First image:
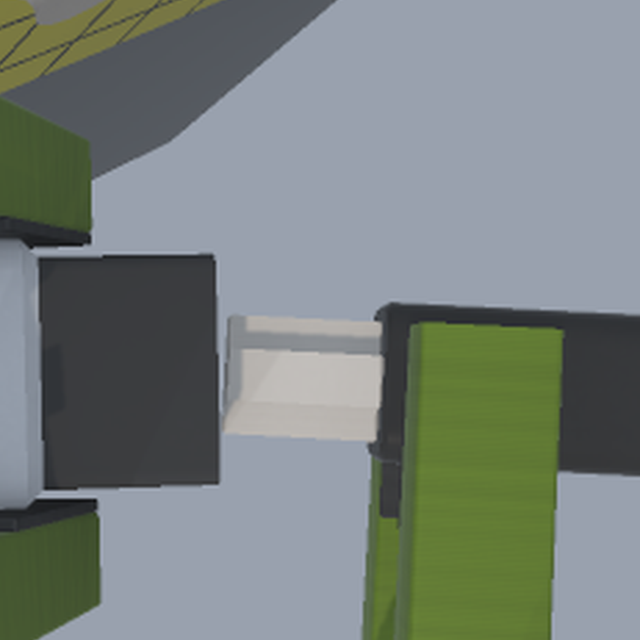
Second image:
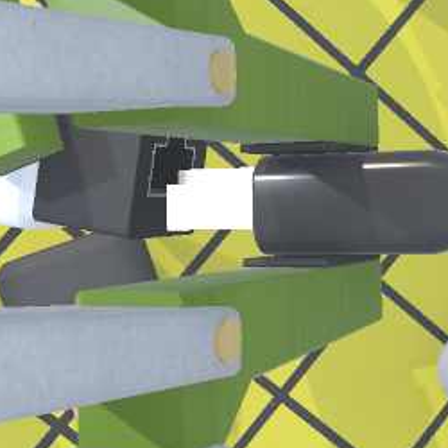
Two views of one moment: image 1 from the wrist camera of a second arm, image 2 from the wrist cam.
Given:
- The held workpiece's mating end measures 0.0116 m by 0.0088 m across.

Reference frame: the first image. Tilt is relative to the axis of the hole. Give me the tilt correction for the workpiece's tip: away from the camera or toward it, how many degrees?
Toward the camera, 10°
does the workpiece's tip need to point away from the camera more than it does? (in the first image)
no
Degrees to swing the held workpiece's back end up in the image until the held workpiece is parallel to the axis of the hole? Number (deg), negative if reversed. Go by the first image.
4
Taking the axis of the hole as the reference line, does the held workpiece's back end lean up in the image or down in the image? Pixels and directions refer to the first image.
Down
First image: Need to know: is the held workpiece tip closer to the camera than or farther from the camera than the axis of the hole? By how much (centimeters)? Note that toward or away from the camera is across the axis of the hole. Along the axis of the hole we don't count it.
0.49 cm farther
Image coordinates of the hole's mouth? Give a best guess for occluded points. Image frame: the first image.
(198, 369)
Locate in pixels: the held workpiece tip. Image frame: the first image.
(224, 374)
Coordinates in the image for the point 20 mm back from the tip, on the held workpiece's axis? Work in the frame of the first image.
(427, 384)
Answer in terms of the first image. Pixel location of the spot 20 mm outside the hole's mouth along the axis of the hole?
(399, 365)
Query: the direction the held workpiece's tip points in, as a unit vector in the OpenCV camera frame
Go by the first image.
[-1.00, -0.05, 0.06]
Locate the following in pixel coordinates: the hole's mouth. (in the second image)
(172, 171)
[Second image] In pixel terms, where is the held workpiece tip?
(187, 207)
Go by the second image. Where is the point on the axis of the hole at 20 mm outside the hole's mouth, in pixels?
(293, 192)
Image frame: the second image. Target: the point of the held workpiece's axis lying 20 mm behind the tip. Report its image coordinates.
(307, 204)
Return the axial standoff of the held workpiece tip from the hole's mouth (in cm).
0.36
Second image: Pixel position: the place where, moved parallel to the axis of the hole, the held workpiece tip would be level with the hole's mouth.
(166, 203)
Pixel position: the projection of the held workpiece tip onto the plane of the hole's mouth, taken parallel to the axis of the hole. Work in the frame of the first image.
(189, 374)
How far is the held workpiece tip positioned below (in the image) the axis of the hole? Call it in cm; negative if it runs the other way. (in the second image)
0.50
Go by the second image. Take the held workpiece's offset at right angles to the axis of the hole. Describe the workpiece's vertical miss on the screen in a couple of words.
Too far down
